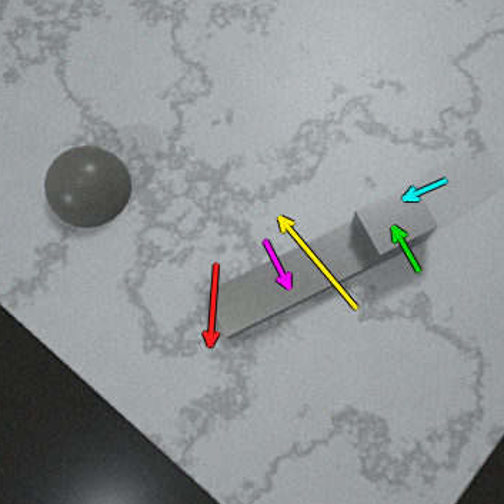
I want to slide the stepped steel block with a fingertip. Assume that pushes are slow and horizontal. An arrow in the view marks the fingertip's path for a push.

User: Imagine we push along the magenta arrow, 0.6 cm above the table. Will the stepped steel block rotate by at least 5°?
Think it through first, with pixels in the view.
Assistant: The push goes from [265, 241] to [288, 286].
In the view, it goes mostly down.
The center of mass is at [345, 250].
The push's line passes left of the center of mass.
Pushing down, left of the center of mass, turns it counterclockwise.
Answer: Yes.
